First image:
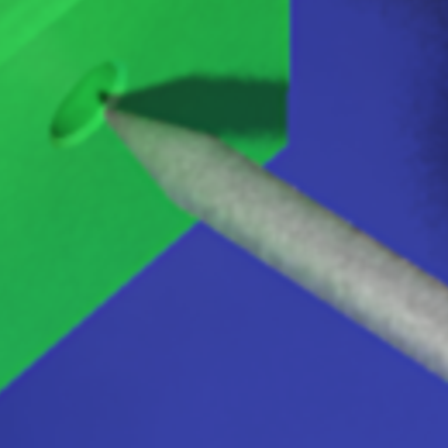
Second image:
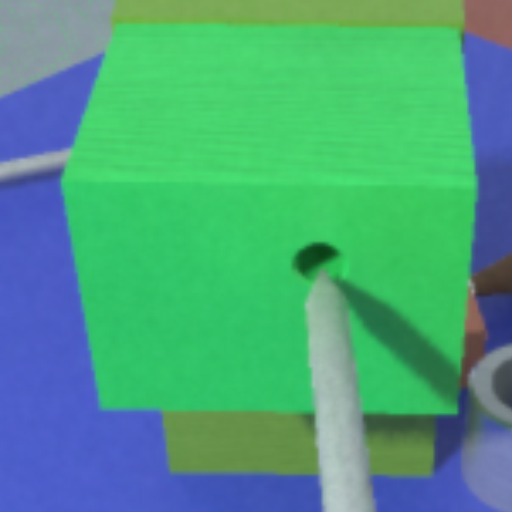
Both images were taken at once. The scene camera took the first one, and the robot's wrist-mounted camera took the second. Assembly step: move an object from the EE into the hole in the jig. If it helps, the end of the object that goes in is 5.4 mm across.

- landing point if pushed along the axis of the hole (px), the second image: (323, 266)

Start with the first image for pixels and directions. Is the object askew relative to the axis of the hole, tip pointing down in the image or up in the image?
down

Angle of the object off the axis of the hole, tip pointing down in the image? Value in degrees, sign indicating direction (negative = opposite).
7
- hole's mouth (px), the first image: (88, 104)
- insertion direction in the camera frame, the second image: [0.01, -0.67, 0.74]
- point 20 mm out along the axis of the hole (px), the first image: (292, 277)
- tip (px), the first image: (106, 112)

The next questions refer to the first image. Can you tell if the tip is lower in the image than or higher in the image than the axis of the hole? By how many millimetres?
0.4 mm higher

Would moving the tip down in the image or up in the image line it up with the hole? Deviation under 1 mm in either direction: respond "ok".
ok
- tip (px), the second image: (323, 272)
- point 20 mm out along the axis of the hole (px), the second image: (315, 361)
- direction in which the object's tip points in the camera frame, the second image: [-0.08, -0.61, 0.79]
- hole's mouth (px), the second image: (320, 266)
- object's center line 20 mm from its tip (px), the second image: (332, 358)

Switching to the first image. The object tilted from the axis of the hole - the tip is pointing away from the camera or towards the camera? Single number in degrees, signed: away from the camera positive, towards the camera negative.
2
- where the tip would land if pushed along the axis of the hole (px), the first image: (92, 100)

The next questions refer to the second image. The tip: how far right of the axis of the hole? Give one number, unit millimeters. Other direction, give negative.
0.4

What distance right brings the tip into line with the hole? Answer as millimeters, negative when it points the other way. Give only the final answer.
-0.4
